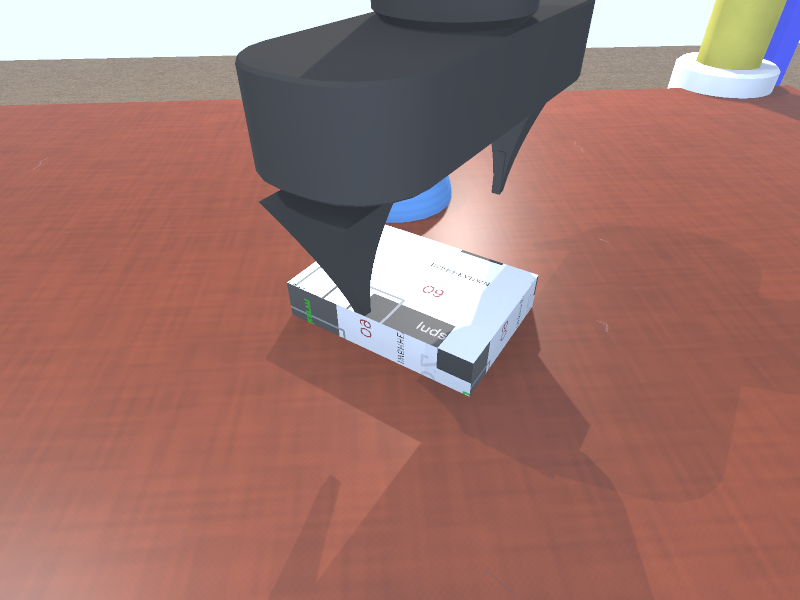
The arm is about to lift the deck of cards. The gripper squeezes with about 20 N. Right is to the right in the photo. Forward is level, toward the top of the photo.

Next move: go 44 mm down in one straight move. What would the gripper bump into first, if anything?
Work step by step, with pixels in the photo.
Path of the gripper's tip: (441, 242) to (437, 318)
Height above the table: 29 mm to -15 mm
After 31 mm, a finger hits the table at (373, 369).
Answer: The table
